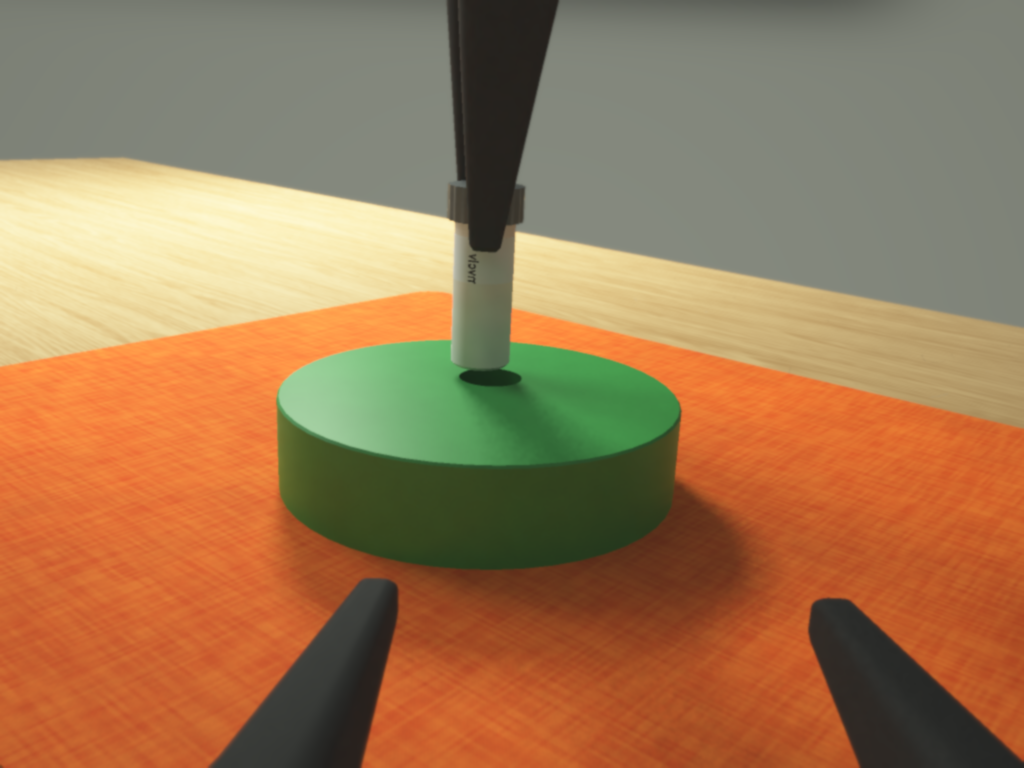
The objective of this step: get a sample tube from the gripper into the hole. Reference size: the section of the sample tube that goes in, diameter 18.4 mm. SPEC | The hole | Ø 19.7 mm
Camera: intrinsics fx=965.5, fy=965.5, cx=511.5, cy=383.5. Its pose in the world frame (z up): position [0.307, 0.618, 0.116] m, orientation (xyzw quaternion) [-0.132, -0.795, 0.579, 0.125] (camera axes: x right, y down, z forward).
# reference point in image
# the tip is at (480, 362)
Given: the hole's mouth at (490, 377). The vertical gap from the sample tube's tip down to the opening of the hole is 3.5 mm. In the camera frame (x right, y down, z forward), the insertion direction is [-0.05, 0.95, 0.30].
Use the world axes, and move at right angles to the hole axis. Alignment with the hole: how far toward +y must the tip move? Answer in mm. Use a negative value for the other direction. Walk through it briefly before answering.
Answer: Move to the right ≈ 3.4 mm, along [-0.94, 0.34, 0.00]
Move away from the viewer ≈ -3.3 mm, along [-0.34, -0.94, 0.00]
y: 3.4 × 0.34 + -3.3 × -0.94 = 4.3 mm
So: 4.3
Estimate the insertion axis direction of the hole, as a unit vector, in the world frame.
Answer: [0.00, 0.00, -1.00]
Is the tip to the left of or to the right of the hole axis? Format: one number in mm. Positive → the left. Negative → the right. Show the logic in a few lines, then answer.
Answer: Tip at (480, 362), hole at (490, 377)
Gap along the axis ≈ 3.5 mm
Pushed straight in, it lands at (479, 373)
Its miss has a component of 10.9 px to the left
Scale that way ≈ 3.18 px/mm
Offset = 10.9 / 3.18 = 3.4 mm
So: 3.4
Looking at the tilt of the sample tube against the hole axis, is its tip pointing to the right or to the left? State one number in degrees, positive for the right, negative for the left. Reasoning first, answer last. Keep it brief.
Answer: Tip at (480, 362)
30 mm back along its center line: (483, 268)
If it were straight, that would be at (483, 268)
The difference has a component of 0.0 px to the right
At about 3.28 px/mm, that's 0.0 / 3.28 = 0.0 mm
Its top leans asin(0.0 / 30) = 0° that way
So: 0
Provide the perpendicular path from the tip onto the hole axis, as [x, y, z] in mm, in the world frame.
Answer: [-2.1, 4.3, 0.0]
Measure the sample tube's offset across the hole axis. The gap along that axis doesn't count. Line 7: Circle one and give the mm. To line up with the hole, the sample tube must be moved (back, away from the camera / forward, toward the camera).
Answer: Forward, toward the camera, 3.3 mm
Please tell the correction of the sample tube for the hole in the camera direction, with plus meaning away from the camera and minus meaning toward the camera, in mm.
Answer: -3.3 mm
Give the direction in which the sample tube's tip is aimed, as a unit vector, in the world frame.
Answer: [0.00, -0.01, -1.00]
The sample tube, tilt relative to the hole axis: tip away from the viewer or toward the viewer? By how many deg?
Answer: 1° away
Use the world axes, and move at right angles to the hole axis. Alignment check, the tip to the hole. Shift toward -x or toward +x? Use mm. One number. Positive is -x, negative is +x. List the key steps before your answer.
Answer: Move to the right ≈ 3.4 mm, along [-0.94, 0.34, 0.00]
Move away from the viewer ≈ -3.3 mm, along [-0.34, -0.94, 0.00]
x: 3.4 × -0.94 + -3.3 × -0.34 = -2.1 mm
So: 2.1
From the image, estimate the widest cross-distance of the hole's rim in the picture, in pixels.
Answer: 63
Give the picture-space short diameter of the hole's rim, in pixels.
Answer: 18
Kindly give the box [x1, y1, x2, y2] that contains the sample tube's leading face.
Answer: [453, 355, 506, 370]
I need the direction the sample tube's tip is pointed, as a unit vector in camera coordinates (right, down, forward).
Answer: [-0.05, 0.95, 0.31]
